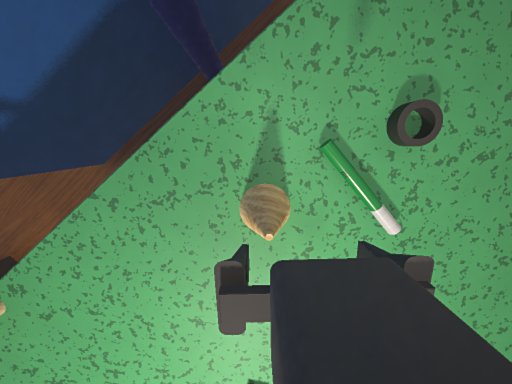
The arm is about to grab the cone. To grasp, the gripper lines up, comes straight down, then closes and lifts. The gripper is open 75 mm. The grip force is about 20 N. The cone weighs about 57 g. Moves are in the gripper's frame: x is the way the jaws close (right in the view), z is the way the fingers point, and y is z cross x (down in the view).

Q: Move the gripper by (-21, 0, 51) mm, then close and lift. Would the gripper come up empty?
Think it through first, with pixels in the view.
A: Open fingertips: (227, 226) and (308, 224)
Their height above the table: 66 mm
Way in: clear.
The fingers overlap it by 14 mm from their tips.
Width at the pads: 16 mm
Once gripped, the pads press on it about 20° from head-on.
Weight: about 57 g
Center of mass: (265, 214), 2 mm horizontally from the middle of where it's gripped
The pads can hold that.
Answer: No.
